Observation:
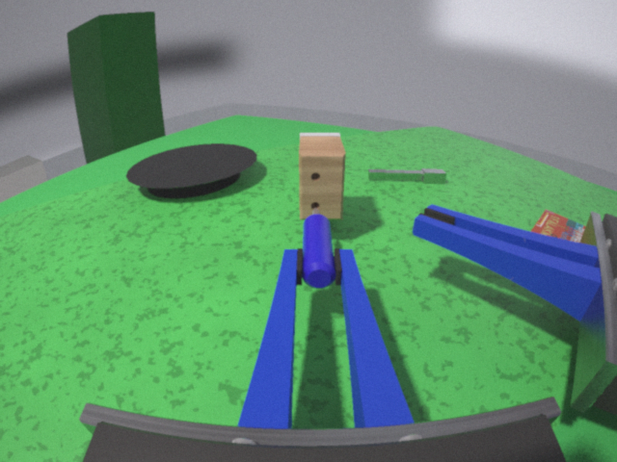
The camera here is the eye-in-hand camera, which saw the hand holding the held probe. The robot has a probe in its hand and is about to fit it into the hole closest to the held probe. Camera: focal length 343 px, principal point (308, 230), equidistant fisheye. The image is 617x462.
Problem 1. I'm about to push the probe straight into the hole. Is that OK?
Yes. It's lined up and straight, so push it straight in.
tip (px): (315, 207)
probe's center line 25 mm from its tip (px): (316, 231)
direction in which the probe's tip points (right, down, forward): [0.00, -0.50, 0.87]
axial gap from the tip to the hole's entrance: 2 mm
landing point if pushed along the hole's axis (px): (315, 206)
